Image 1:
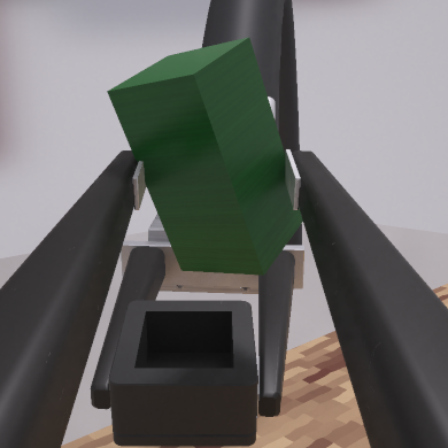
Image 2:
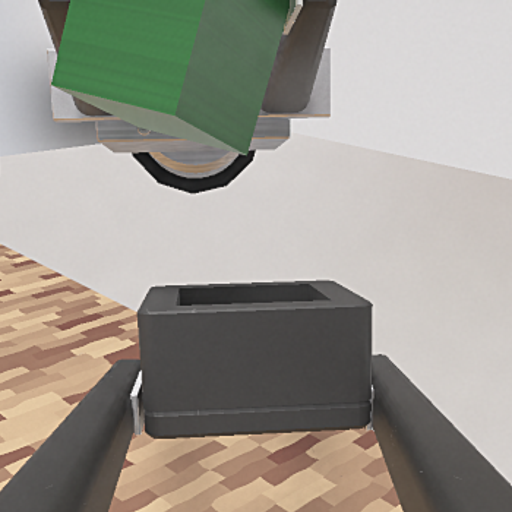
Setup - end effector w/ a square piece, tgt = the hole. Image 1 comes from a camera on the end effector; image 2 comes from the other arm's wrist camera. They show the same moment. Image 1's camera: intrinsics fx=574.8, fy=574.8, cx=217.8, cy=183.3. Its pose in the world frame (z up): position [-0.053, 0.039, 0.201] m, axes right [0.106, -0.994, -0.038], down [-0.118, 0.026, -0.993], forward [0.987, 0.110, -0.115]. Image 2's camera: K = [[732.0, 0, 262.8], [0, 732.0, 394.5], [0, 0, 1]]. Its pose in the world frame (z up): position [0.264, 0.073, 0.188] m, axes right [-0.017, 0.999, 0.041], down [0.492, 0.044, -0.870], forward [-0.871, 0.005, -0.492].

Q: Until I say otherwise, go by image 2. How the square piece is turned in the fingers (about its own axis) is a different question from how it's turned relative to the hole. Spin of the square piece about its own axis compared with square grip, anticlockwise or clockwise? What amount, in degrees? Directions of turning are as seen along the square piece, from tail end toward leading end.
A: clockwise, 31.3 deg
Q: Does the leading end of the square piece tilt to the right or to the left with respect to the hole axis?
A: left
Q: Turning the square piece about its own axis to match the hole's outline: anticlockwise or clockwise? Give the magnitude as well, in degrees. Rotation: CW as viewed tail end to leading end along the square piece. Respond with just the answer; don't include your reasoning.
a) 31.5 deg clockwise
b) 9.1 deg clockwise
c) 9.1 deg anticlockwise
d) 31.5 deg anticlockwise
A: d
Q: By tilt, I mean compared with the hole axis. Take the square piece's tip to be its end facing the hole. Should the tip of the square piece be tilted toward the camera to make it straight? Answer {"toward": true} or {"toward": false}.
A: {"toward": false}
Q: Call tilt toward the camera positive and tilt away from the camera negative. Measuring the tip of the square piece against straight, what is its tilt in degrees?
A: +1.7°
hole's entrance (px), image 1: (186, 337)
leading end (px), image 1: (243, 244)
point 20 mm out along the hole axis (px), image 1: (185, 283)
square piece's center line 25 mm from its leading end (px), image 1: (217, 169)
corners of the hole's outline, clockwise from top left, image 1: (145, 311), (231, 311), (234, 368), (134, 368)
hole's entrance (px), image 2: (248, 293)
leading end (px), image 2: (154, 122)
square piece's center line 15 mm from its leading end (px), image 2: (174, 43)
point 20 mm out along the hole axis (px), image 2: (246, 193)
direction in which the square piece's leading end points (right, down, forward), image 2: [-0.29, 0.94, 0.19]
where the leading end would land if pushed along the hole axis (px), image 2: (164, 296)
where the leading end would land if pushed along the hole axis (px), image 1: (241, 339)
